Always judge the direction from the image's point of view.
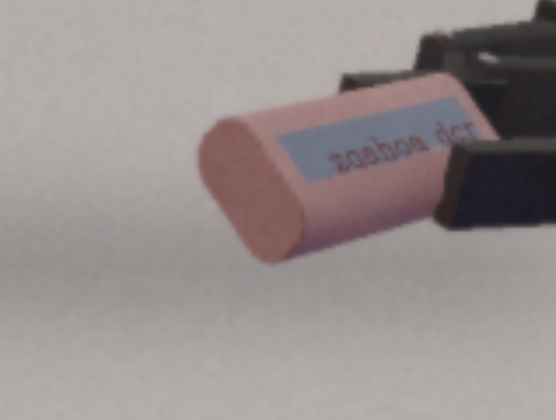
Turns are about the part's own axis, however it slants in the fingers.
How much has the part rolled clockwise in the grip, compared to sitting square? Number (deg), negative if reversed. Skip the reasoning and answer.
31

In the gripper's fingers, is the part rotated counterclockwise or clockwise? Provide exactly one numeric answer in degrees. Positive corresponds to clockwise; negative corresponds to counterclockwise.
31
